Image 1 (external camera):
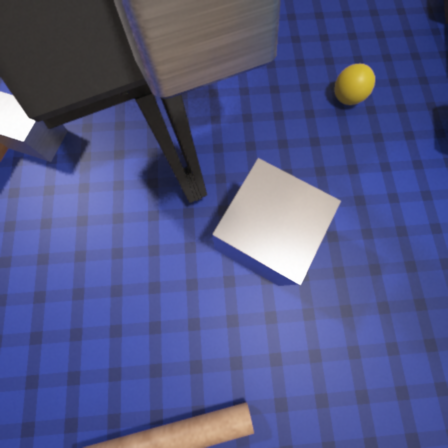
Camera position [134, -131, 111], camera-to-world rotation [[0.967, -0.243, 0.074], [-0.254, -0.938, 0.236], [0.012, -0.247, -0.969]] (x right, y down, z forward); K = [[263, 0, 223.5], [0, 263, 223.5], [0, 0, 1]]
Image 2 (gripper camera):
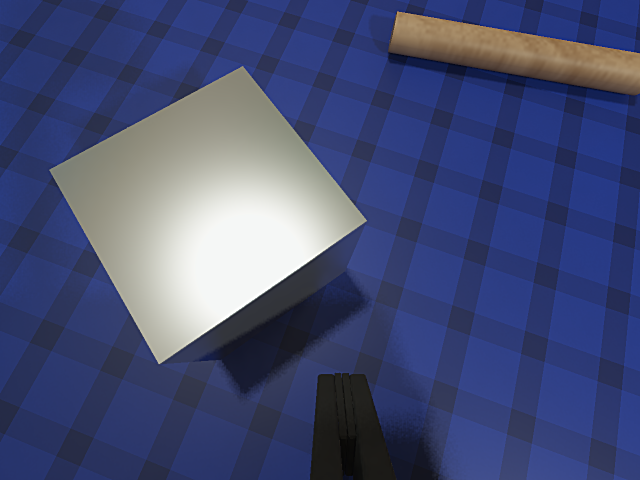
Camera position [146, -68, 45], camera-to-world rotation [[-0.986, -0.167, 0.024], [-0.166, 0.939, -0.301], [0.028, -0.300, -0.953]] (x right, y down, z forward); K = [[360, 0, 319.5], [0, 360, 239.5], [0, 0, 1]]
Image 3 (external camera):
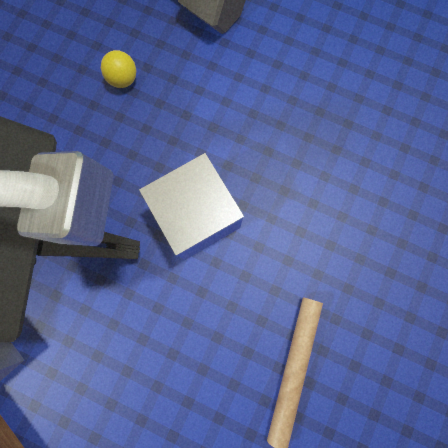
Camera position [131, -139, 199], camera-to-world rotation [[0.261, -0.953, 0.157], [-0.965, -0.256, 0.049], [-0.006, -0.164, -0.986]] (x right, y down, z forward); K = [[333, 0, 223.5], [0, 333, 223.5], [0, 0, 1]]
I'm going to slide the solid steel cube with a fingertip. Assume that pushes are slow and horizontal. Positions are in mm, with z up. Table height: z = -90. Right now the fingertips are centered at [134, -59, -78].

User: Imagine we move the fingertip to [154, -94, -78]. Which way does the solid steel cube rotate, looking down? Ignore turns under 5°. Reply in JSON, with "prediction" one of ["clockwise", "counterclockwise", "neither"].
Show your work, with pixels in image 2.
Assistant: The push goes from [340, 390] to [298, 273].
In image 2, it goes mostly up.
The center of mass is at [230, 231]. Projected to the push's height, it's at [239, 246].
The push's line passes right of the center of mass.
Pushing up, right of the center of mass, turns it counterclockwise.
Answer: {"prediction": "counterclockwise"}
